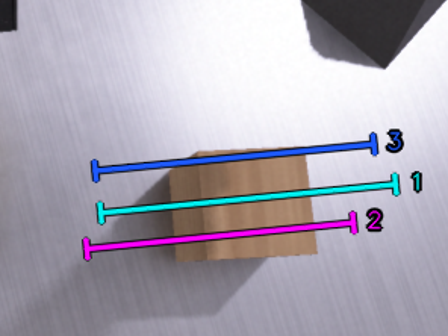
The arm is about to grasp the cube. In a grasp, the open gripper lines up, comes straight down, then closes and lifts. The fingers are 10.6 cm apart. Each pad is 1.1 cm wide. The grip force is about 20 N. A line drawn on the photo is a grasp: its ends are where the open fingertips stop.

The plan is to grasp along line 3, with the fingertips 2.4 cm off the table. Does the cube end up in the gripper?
Yes
